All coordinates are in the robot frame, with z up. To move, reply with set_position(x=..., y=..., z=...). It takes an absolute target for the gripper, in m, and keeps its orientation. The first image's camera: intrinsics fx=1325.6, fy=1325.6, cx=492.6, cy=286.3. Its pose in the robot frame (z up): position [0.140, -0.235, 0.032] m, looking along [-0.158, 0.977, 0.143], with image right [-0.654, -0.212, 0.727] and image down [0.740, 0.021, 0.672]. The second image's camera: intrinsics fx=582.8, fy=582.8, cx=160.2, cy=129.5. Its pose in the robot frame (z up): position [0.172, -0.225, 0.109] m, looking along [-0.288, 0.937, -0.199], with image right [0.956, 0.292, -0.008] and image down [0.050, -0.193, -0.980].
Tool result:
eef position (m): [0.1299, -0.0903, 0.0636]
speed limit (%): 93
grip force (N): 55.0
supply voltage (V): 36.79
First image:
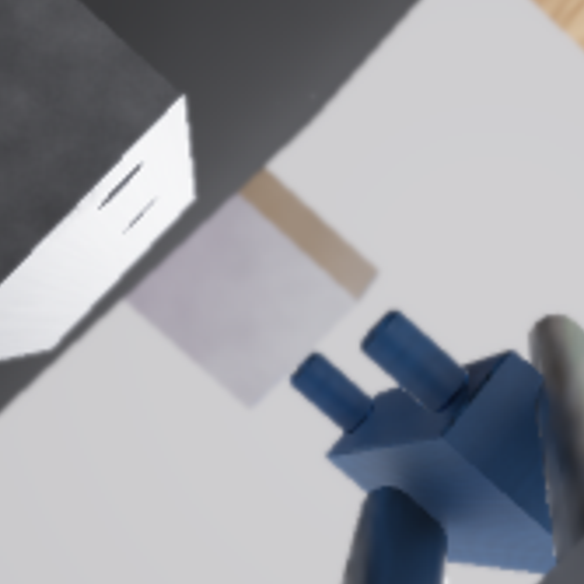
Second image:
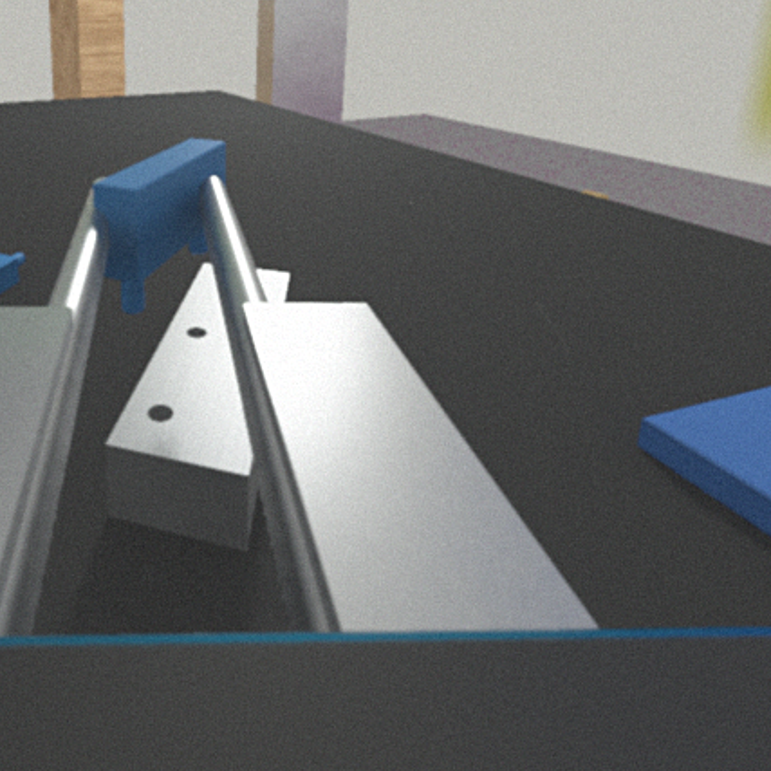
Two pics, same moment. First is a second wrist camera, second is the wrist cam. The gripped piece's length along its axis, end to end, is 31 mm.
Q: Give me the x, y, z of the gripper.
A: [0.1299, -0.0903, 0.0636]

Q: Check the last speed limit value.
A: 93%
